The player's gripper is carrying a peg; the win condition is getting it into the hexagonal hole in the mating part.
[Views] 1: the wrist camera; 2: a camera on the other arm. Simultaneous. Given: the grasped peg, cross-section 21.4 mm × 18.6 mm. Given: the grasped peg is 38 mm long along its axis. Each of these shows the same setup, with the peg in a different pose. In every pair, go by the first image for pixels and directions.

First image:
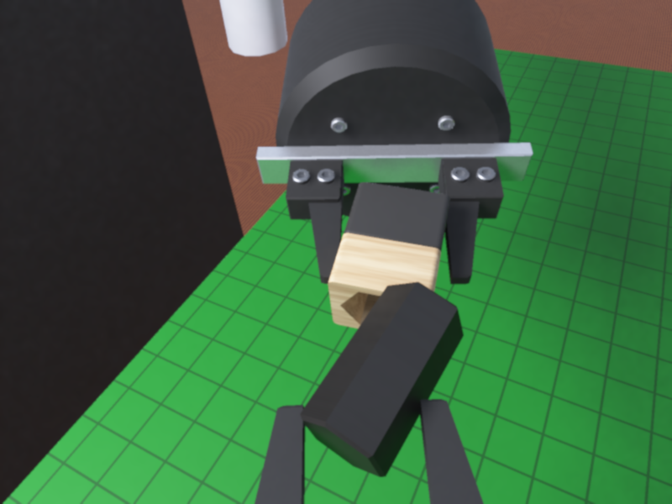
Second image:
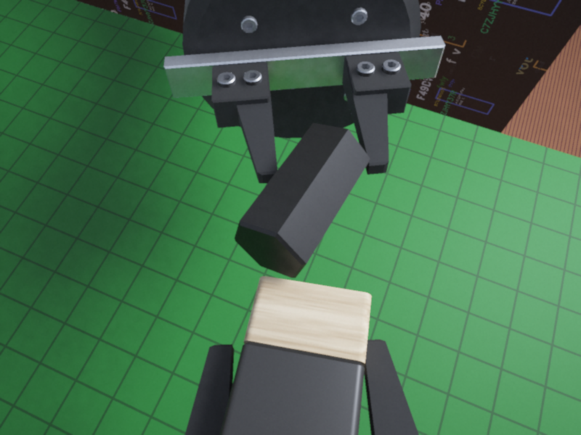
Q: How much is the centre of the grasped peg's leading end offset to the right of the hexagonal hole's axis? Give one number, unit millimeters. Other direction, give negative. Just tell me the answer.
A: +12
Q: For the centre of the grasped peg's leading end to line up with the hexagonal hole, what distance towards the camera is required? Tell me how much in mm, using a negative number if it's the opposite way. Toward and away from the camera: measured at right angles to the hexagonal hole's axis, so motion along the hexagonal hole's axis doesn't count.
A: -17
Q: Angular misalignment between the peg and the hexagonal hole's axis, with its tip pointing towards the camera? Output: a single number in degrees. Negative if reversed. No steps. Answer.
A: +1
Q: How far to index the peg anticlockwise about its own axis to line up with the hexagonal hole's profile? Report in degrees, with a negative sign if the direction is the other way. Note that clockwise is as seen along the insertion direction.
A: +13
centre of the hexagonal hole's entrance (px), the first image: [378, 313]
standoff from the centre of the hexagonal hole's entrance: 4 mm

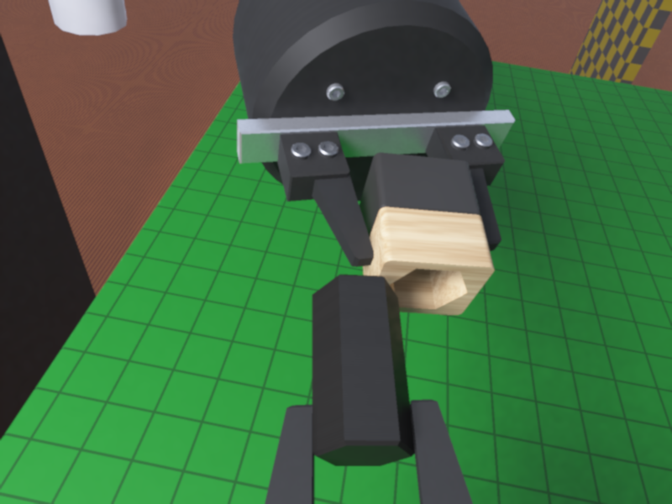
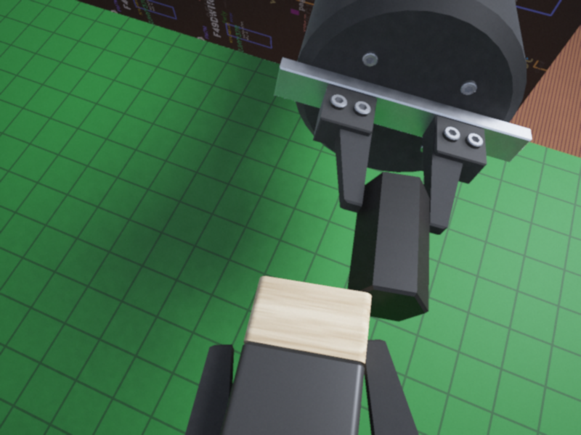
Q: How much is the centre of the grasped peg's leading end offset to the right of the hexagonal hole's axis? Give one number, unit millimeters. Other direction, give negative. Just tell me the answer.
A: -18
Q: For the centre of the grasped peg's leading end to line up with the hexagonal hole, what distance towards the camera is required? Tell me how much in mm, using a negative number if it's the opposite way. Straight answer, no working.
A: -6
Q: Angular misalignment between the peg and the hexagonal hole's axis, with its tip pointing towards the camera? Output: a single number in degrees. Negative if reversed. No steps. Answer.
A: 0
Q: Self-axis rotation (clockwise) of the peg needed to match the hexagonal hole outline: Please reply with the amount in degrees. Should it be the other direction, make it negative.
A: +2
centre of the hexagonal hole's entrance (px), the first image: [426, 290]
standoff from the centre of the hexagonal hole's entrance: 3 mm
